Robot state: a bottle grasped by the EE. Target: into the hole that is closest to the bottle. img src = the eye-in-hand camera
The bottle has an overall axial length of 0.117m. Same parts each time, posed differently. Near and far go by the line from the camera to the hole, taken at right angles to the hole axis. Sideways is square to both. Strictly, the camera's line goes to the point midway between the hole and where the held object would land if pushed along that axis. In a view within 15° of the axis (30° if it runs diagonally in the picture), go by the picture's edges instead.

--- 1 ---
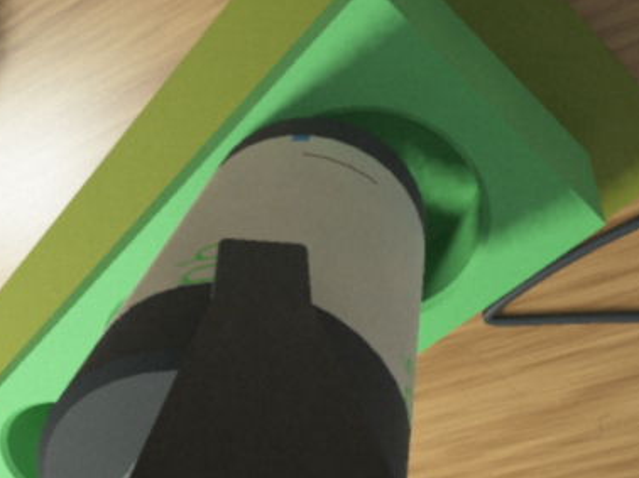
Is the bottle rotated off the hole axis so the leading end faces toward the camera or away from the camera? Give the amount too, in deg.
away, 5°
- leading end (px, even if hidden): (314,223)
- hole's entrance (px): (364,223)
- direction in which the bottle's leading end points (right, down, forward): [0.19, -0.53, 0.82]

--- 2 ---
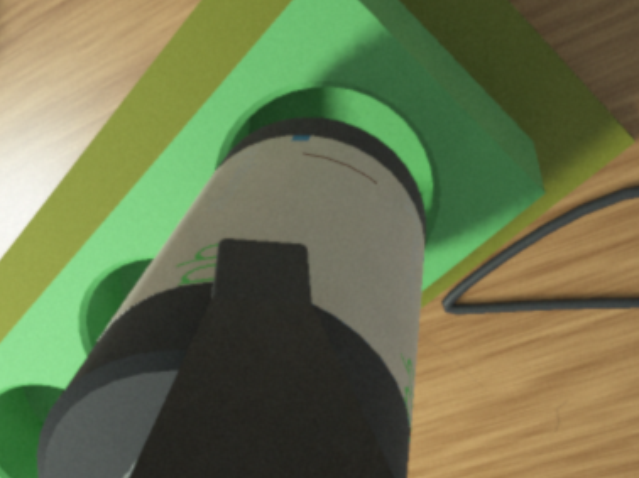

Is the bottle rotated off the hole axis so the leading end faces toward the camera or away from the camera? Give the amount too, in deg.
0°
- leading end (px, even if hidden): (314,223)
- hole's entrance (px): (324,196)
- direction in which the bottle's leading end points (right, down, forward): [0.19, -0.53, 0.82]

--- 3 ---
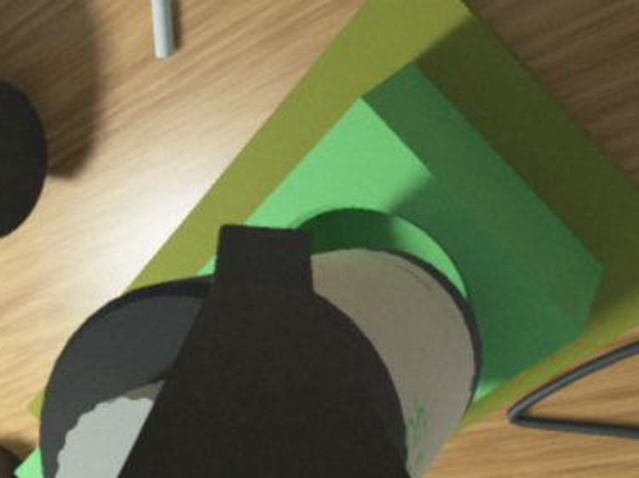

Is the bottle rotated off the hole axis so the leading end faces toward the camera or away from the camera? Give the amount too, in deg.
away, 19°
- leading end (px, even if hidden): (375,352)
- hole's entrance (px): (362,309)
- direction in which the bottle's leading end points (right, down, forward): [0.38, -0.15, 0.91]

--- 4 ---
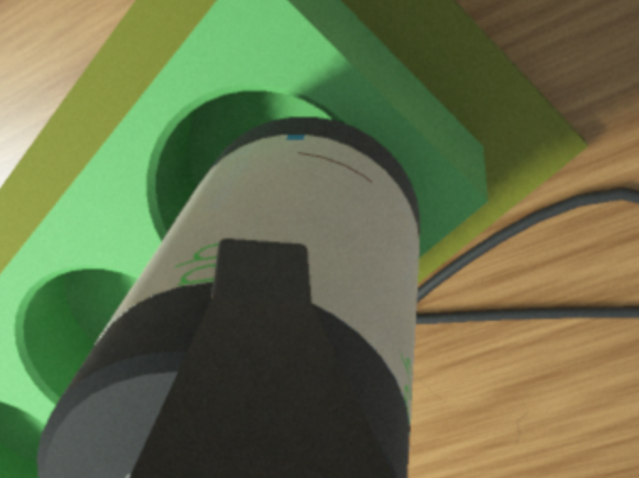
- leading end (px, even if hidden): (308,222)
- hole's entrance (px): (260,204)
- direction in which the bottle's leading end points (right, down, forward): [0.17, -0.54, 0.83]

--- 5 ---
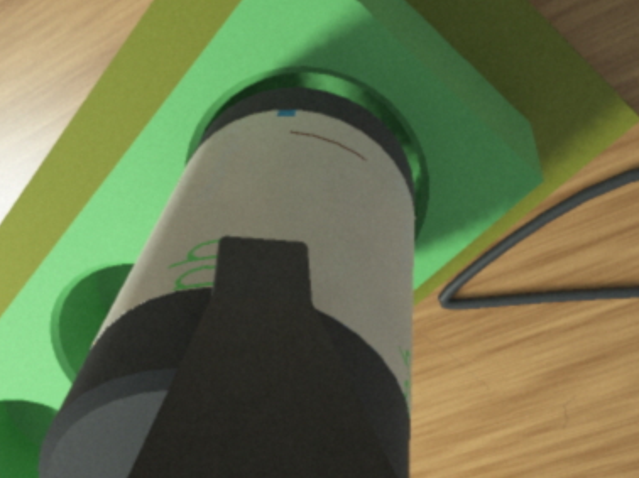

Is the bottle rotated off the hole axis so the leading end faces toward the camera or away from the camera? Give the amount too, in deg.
toward, 3°
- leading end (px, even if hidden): (301,194)
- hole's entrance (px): (304,191)
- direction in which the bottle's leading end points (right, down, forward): [0.15, -0.61, 0.78]

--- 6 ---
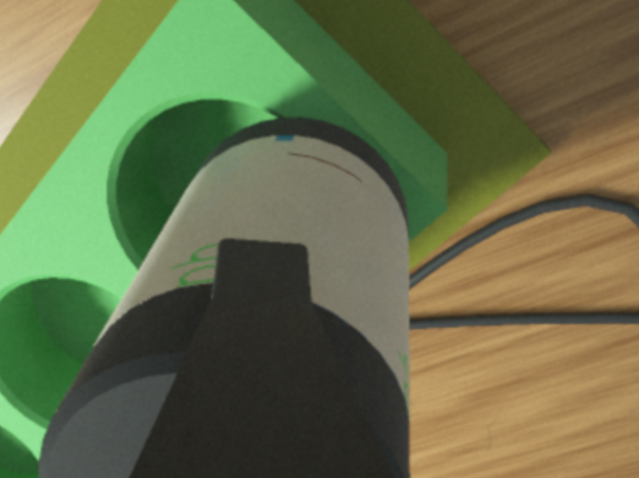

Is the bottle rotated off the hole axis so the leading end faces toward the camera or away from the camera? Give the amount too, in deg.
away, 1°
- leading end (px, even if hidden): (297,222)
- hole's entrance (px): (220,212)
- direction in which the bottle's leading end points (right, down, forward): [0.14, -0.54, 0.83]

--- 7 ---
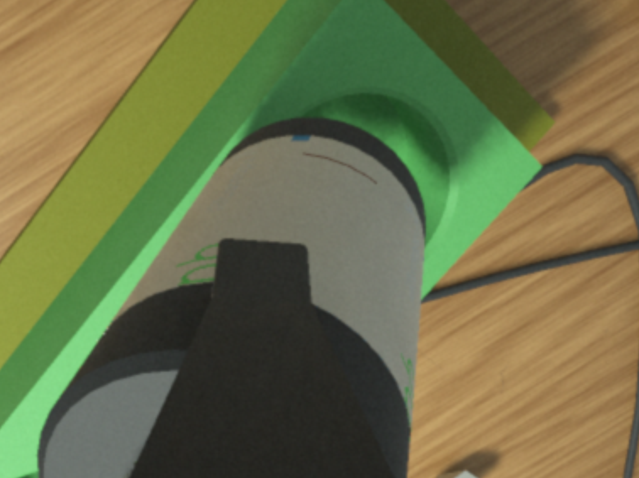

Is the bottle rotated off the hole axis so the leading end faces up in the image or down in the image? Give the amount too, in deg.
up, 4°
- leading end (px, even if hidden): (314,223)
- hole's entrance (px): (357,199)
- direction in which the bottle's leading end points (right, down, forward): [0.19, -0.53, 0.82]

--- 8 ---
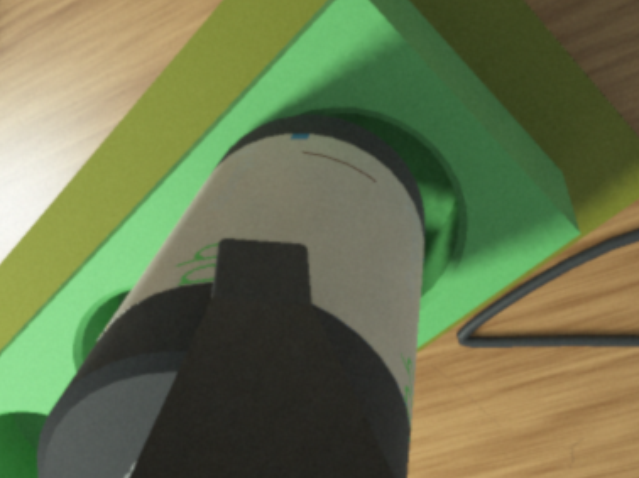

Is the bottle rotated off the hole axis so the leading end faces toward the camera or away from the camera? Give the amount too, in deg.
0°
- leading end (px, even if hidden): (313,221)
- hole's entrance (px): (342,228)
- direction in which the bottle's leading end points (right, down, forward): [0.19, -0.54, 0.82]
